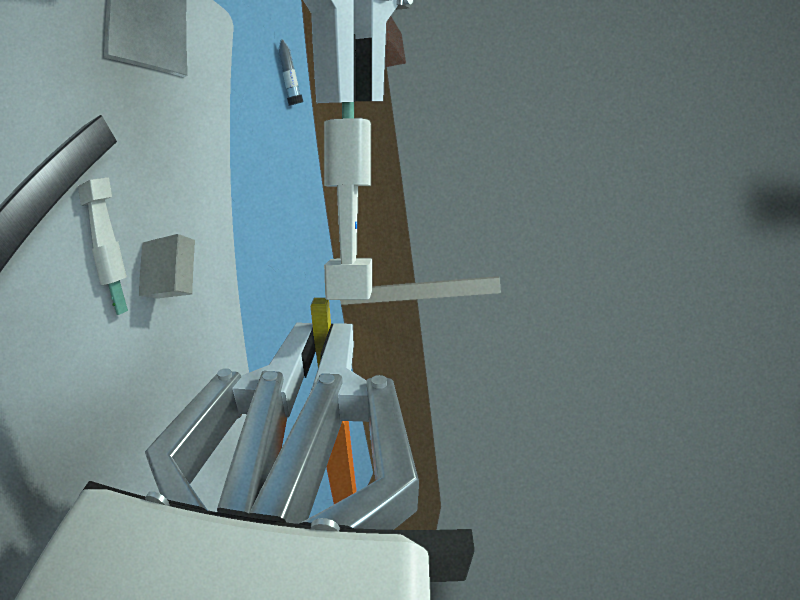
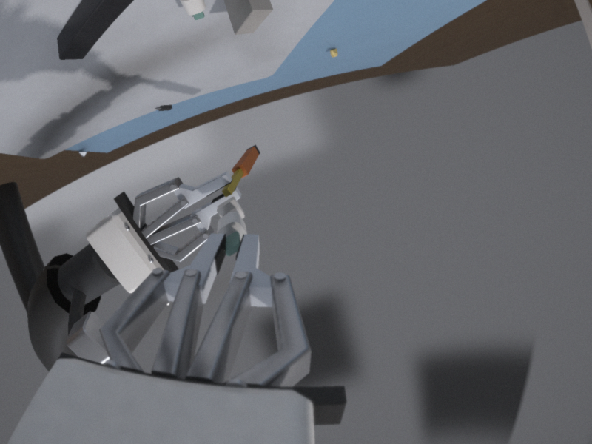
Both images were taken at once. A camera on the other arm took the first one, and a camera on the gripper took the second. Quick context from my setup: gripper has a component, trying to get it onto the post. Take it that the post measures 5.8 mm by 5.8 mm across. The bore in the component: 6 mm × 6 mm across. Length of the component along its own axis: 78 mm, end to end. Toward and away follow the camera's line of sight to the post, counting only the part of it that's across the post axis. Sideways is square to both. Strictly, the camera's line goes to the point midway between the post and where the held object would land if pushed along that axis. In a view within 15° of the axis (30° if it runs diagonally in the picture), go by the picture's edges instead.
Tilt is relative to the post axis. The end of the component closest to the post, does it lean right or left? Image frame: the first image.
It leans left.
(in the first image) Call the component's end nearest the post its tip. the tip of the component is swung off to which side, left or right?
left
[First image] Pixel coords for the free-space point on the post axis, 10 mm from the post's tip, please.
(317, 275)
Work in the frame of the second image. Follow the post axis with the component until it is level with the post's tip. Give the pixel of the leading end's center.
(231, 207)
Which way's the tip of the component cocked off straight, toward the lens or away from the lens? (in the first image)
Toward
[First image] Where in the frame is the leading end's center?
(349, 294)
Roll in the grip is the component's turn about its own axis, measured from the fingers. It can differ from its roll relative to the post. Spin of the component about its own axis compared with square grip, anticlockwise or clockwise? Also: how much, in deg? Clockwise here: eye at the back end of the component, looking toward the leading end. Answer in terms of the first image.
30 deg anticlockwise
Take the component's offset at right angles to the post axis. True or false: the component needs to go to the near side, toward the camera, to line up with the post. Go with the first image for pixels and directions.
False
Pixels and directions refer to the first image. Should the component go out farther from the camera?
Yes
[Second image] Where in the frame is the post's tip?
(226, 192)
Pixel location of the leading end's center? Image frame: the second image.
(230, 209)
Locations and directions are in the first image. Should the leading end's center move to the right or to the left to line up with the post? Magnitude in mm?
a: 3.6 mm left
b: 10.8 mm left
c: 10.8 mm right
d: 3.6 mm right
b
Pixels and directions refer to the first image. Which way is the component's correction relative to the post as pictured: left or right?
Left
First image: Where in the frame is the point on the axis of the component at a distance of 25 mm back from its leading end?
(348, 222)
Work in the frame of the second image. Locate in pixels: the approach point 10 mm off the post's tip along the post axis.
(223, 197)
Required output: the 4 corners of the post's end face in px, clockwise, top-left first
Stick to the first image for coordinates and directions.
(314, 297), (327, 297), (324, 304), (311, 303)
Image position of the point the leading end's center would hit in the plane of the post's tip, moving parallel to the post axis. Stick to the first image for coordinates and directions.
(350, 305)
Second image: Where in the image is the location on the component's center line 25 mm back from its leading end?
(231, 219)
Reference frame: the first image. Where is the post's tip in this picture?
(319, 300)
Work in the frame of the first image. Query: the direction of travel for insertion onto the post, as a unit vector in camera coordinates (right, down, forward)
[-0.01, 0.88, 0.48]
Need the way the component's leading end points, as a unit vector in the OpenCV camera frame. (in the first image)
[0.00, 0.97, 0.24]
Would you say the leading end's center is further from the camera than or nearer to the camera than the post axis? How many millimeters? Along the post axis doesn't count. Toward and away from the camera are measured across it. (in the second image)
8.3 mm further
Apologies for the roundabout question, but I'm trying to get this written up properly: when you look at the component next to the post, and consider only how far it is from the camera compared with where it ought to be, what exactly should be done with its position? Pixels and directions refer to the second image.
Move it closer to the camera
